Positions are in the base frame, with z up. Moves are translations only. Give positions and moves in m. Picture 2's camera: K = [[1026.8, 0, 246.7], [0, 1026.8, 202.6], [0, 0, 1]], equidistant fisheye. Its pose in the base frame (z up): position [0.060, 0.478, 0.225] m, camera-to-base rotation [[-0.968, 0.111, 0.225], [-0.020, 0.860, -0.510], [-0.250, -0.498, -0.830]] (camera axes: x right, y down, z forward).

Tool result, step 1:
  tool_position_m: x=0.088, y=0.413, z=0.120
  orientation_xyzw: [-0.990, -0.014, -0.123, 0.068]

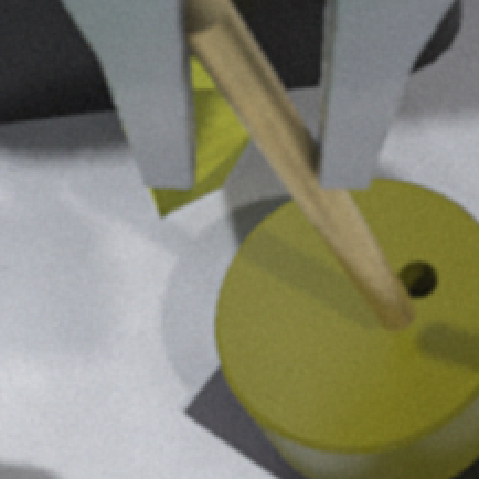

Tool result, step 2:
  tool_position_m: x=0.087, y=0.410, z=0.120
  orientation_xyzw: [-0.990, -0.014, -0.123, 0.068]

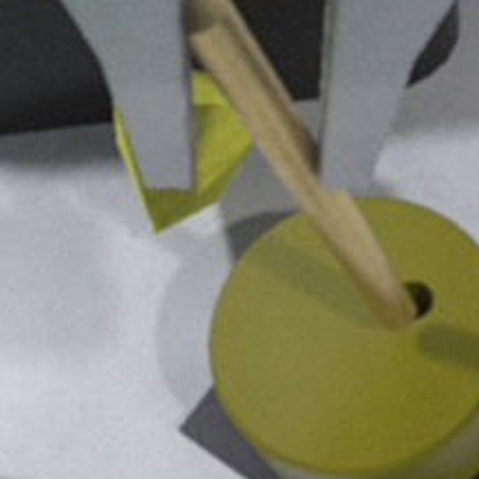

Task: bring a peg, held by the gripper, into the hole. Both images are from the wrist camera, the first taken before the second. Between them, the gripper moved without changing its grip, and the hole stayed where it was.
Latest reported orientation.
[-0.990, -0.014, -0.123, 0.068]

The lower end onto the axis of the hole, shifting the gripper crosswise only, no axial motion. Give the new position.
x=0.085, y=0.405, z=0.120

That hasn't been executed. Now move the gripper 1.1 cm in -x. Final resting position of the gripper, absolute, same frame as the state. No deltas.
x=0.076, y=0.410, z=0.120

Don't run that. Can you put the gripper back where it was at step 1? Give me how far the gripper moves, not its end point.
x=0.001, y=0.003, z=0.000
